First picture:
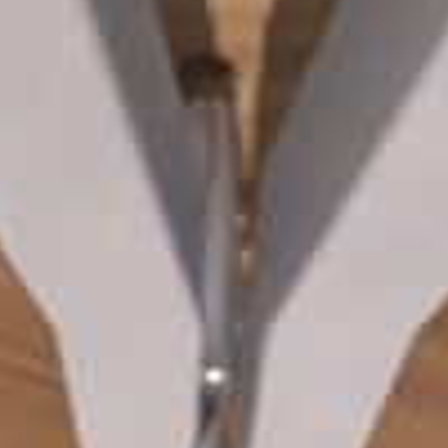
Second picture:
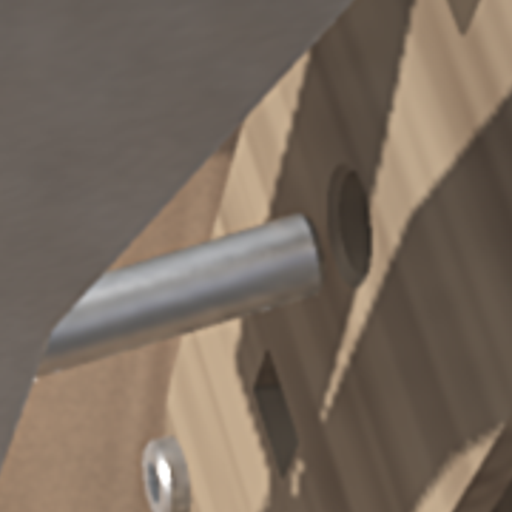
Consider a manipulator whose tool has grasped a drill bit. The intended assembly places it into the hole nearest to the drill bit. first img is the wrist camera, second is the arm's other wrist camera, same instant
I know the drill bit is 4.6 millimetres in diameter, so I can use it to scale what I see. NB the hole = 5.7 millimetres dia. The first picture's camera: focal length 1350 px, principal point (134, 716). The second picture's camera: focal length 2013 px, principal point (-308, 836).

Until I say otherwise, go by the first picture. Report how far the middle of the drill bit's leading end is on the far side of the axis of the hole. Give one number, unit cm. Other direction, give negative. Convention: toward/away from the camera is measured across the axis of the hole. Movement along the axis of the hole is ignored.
0.10

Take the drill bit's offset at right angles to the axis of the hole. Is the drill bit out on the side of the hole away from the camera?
Yes

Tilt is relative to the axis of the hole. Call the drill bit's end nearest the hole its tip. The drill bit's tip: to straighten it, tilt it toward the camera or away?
Away, by 9°.

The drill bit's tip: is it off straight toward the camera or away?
Toward, by 9°.
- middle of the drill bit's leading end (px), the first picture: (210, 107)
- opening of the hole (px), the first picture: (204, 82)
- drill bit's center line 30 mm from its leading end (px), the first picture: (215, 438)
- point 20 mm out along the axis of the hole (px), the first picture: (207, 282)
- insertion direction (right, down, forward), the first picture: [0.00, -0.97, 0.26]
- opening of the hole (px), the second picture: (349, 226)
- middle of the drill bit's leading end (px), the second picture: (315, 251)
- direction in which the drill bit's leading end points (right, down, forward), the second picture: [0.95, -0.26, -0.16]
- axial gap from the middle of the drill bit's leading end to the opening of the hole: 0.18 cm
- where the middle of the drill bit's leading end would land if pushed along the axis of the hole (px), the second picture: (348, 244)
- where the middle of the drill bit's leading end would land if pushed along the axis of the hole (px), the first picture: (209, 89)
